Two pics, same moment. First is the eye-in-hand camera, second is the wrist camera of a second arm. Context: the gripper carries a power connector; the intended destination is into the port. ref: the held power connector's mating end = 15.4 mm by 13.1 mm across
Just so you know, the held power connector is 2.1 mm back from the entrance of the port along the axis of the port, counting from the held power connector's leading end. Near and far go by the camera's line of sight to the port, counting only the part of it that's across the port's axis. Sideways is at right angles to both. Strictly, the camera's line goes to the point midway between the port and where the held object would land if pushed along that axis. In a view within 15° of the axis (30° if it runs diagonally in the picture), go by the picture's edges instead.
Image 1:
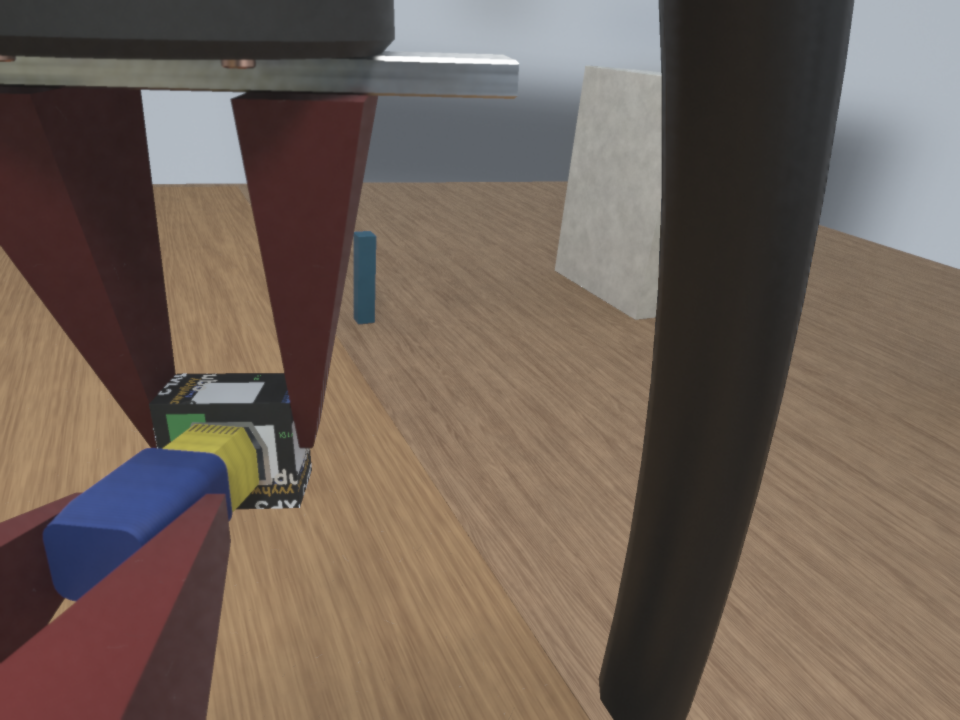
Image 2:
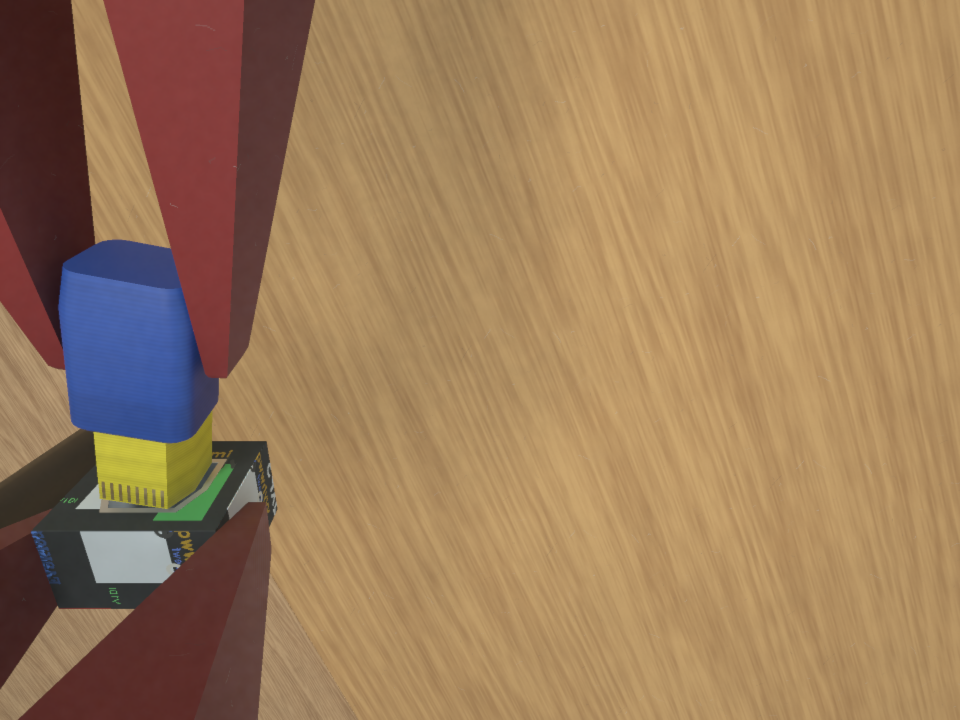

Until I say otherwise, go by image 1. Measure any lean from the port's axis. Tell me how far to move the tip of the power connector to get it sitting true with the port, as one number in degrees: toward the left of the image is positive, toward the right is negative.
11°

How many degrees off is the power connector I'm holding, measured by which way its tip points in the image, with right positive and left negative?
11°

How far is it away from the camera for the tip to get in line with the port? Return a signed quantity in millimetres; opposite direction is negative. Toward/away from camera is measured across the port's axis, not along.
1.4

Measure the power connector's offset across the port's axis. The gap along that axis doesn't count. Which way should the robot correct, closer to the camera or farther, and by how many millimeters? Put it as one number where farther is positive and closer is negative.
+1.4 mm
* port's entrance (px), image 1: (226, 454)
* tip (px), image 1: (223, 452)
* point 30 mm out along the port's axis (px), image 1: (176, 540)
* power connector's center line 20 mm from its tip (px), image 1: (169, 501)
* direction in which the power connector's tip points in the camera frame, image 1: [0.12, -0.31, 0.94]
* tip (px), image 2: (152, 479)
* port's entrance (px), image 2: (159, 484)
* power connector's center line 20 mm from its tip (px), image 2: (147, 380)
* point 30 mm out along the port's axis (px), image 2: (119, 325)
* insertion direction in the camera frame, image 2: [0.00, 0.91, 0.41]
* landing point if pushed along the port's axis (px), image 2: (154, 489)
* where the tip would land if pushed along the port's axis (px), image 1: (225, 448)
